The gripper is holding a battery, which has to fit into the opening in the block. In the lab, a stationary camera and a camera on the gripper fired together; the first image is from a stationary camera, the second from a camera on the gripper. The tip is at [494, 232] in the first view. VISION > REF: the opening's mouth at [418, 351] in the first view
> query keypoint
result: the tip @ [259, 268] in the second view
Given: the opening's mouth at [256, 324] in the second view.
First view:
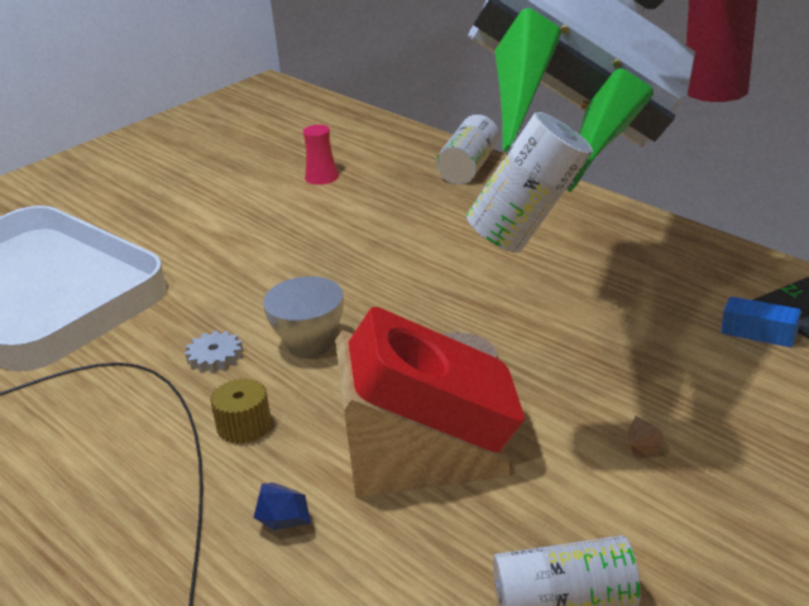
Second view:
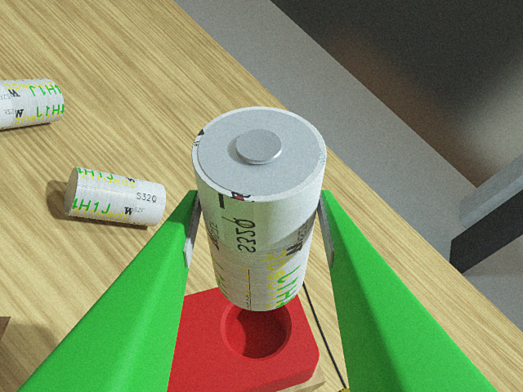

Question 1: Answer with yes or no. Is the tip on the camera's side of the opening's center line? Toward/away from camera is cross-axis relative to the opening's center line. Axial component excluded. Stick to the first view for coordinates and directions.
No
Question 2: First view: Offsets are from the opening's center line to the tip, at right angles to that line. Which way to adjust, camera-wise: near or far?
Near.
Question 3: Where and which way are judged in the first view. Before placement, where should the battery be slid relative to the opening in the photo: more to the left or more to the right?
It should be slid more to the right.
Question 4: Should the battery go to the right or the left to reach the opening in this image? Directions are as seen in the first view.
The right
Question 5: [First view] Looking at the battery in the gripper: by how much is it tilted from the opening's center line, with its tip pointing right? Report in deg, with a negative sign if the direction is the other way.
0
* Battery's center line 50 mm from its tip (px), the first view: [550, 150]
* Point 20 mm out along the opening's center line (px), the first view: [438, 322]
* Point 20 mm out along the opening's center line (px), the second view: [255, 309]
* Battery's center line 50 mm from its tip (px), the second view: [259, 177]
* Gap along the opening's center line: 74.7 mm
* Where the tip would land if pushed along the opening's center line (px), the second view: [260, 338]
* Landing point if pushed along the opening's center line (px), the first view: [416, 343]
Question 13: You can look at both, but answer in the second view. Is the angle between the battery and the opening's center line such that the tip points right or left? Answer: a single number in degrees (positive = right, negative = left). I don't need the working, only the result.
0
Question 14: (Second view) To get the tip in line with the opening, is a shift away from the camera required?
Yes
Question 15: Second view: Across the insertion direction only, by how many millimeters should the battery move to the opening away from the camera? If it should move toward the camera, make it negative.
+7.2 mm
